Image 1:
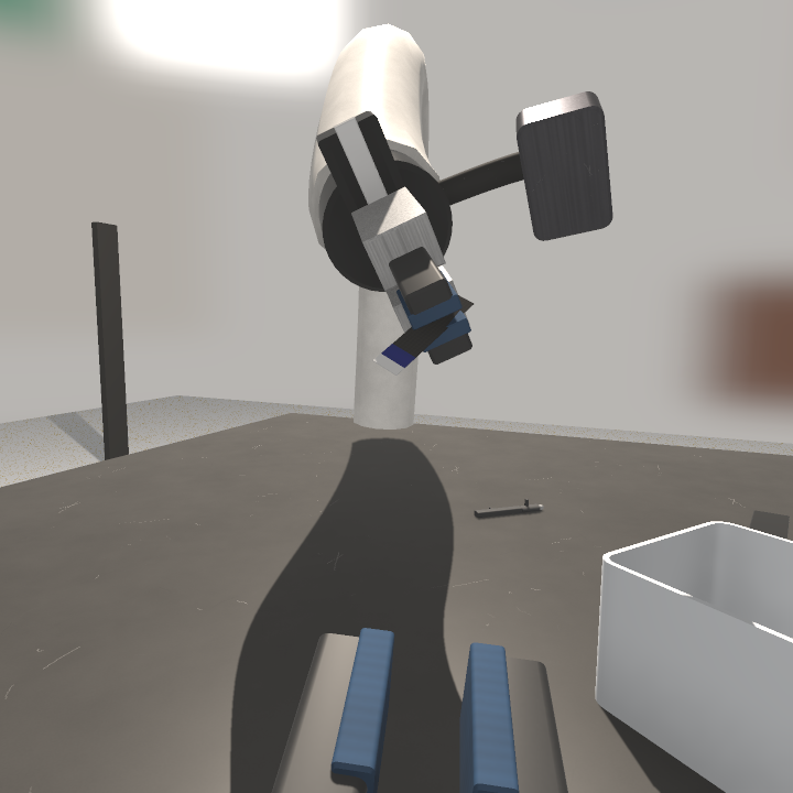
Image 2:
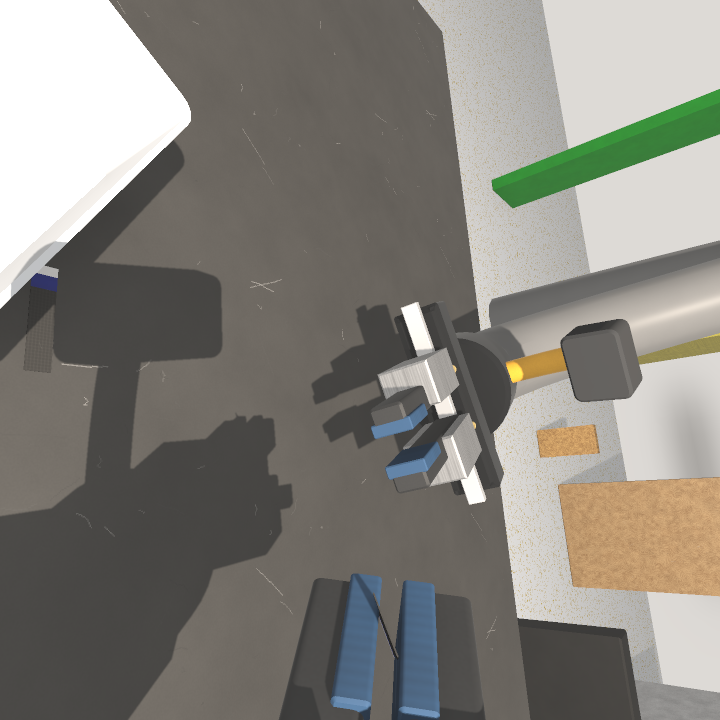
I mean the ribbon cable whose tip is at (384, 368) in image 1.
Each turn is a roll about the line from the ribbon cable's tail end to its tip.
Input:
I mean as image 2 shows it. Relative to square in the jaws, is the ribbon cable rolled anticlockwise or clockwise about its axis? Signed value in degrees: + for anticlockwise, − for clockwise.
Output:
29

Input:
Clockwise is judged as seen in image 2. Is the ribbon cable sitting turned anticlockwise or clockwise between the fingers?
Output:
anticlockwise

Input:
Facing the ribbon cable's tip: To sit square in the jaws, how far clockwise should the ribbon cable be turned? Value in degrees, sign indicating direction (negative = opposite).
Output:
-29
